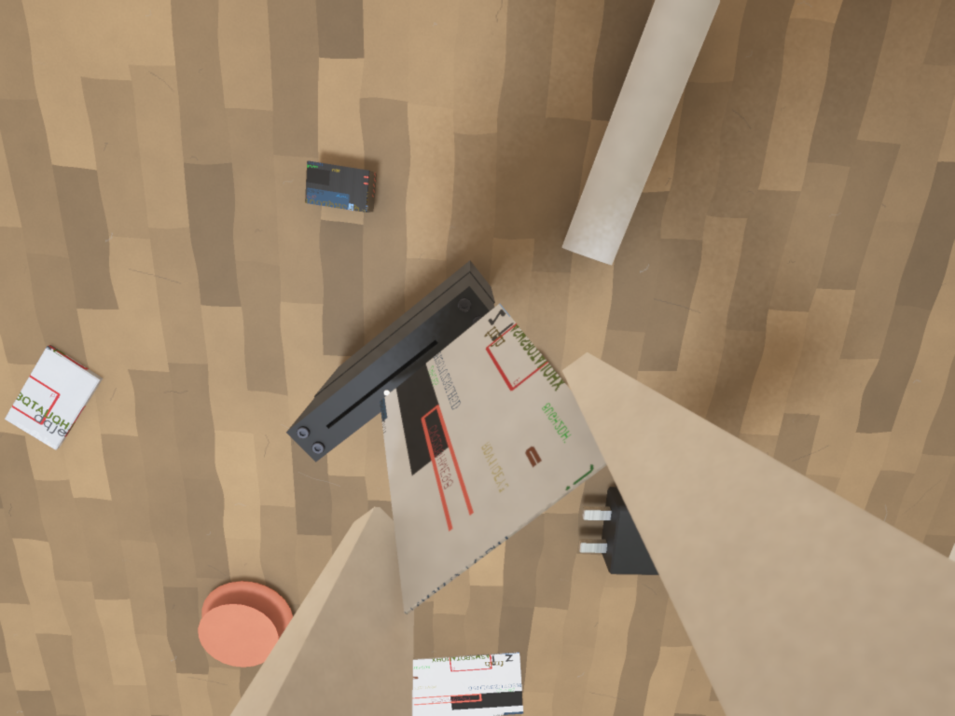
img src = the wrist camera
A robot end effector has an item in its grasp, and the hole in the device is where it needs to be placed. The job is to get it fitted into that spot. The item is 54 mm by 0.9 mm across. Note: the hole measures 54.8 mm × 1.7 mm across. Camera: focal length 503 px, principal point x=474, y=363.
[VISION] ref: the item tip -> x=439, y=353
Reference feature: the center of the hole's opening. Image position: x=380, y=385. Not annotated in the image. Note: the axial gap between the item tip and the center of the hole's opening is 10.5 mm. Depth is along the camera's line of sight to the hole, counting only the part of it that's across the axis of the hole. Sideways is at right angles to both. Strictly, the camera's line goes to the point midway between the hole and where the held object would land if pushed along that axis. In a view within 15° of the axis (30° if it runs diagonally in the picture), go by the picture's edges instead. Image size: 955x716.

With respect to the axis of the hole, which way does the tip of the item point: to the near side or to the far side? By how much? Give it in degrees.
Near side, 4 deg

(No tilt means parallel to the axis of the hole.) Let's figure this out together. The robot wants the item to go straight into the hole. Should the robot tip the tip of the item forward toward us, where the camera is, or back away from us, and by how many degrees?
Back away from us, 4 degrees.

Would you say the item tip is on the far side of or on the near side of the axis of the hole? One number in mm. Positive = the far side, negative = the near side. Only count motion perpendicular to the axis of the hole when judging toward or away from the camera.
-23

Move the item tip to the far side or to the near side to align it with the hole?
Far side

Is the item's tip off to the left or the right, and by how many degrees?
The left, 15°
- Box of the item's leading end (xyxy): [382, 305, 498, 400]
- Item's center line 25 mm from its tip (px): x=452, y=388
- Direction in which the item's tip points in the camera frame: [-0.22, -0.43, 0.87]
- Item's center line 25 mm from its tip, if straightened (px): x=434, y=377
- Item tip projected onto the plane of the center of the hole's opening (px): x=441, y=345
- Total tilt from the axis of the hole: 15 deg
